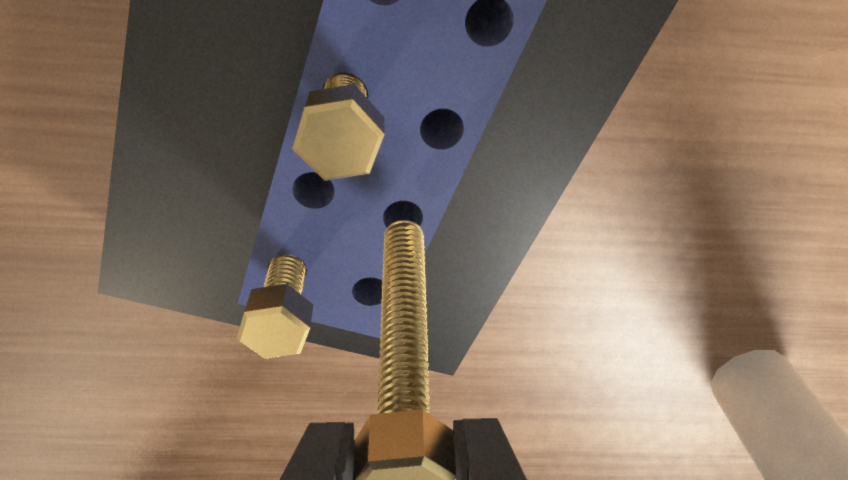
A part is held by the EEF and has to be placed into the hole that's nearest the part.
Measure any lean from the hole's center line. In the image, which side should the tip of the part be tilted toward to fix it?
Left
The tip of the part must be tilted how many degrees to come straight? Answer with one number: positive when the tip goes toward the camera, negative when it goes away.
-7°
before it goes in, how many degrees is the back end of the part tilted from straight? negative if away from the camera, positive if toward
-7°
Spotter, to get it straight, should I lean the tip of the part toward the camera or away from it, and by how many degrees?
Away from the camera, 7°
